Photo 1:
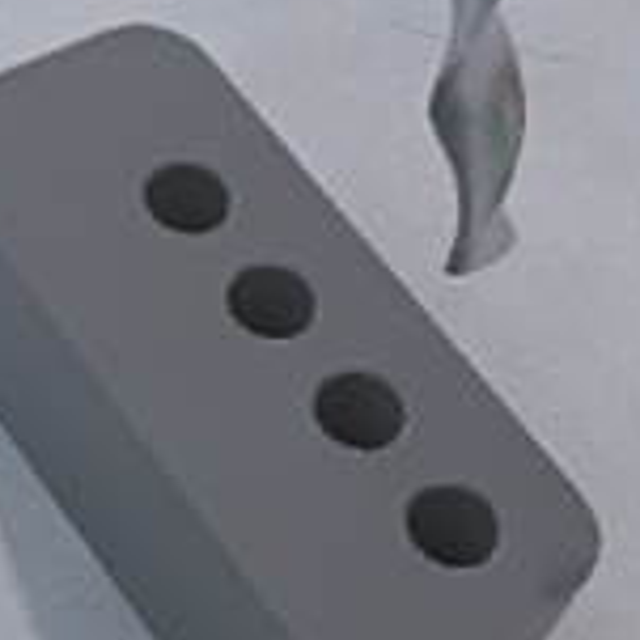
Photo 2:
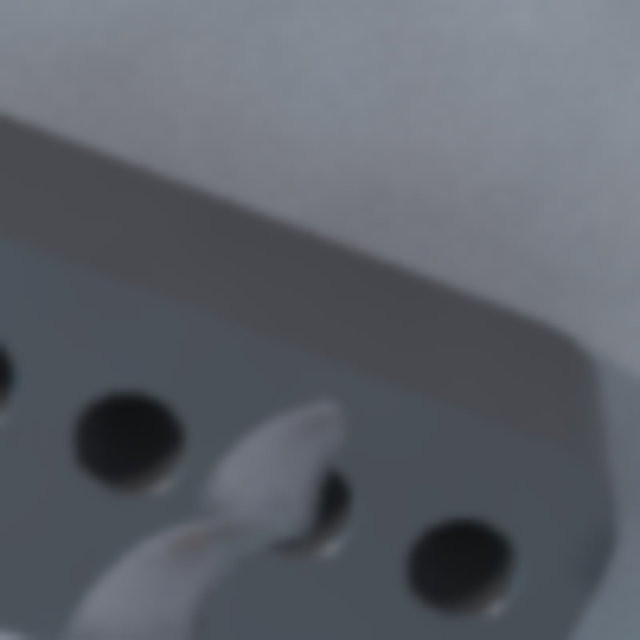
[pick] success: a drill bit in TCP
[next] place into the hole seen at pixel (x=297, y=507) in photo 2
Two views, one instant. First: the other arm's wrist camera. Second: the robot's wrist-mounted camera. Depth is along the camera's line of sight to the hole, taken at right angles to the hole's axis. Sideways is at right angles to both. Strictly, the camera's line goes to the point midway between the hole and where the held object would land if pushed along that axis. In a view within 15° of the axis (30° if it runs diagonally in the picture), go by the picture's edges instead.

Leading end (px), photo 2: (314, 446)
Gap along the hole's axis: 11.5 mm
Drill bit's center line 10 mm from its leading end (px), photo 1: (477, 150)
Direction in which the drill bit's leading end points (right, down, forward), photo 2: [0.51, -0.35, 0.79]
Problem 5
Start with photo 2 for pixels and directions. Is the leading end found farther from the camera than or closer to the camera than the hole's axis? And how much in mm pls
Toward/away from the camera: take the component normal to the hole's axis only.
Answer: 10.5 mm closer
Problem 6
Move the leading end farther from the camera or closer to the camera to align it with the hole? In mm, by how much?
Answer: 10.5 mm farther
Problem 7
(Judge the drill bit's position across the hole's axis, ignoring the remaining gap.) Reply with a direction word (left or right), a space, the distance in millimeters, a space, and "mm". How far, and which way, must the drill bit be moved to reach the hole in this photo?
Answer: left 0.9 mm
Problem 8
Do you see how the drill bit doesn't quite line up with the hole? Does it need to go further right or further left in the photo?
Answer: It needs to go further left.
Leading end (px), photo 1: (480, 253)
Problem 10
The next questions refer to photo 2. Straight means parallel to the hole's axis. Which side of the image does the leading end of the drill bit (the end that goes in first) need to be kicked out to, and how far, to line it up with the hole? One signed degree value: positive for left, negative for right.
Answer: 20.8°
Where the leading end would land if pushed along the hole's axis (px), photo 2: (319, 370)
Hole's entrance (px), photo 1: (361, 409)
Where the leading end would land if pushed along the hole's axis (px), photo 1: (439, 338)
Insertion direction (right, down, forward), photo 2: [0.17, -0.40, 0.90]
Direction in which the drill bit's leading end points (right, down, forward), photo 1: [0.19, 0.69, 0.69]
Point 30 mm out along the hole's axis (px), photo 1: (468, 168)
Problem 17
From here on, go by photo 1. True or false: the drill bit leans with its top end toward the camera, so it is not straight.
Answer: False
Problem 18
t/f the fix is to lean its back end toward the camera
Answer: true
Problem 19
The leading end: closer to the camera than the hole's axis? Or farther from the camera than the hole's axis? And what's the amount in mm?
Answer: 10.0 mm farther
